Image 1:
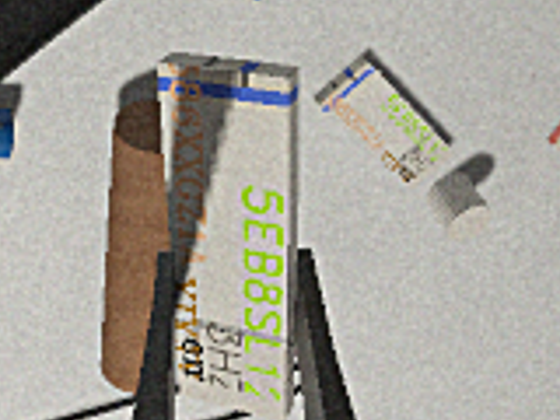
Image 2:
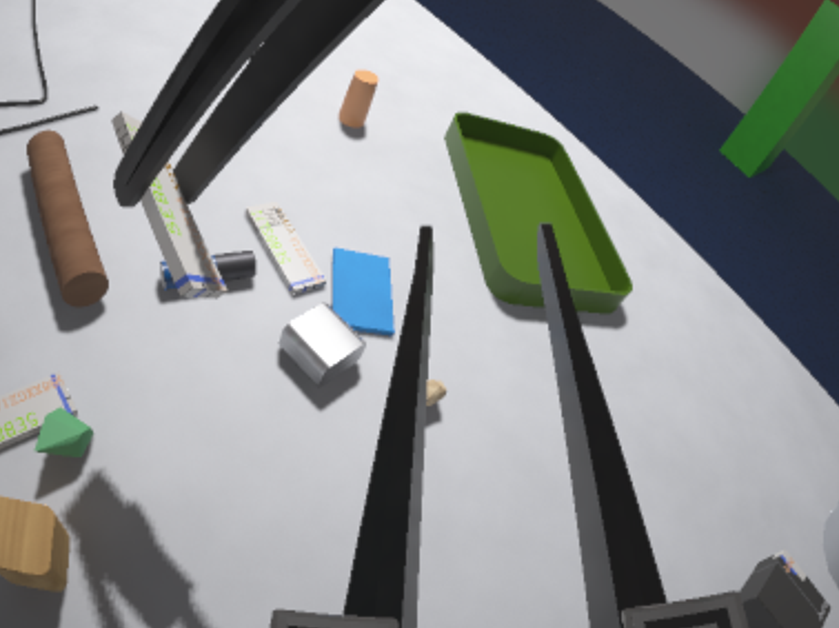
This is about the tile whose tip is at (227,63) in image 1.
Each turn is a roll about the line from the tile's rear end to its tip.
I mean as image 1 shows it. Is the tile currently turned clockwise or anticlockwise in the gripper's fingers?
clockwise
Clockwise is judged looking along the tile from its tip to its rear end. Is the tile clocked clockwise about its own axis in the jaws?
yes
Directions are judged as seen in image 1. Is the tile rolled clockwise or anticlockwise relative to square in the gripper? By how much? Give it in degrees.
clockwise, 24°
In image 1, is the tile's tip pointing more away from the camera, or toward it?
toward
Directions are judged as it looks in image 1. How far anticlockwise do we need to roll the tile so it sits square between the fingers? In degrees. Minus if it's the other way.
24
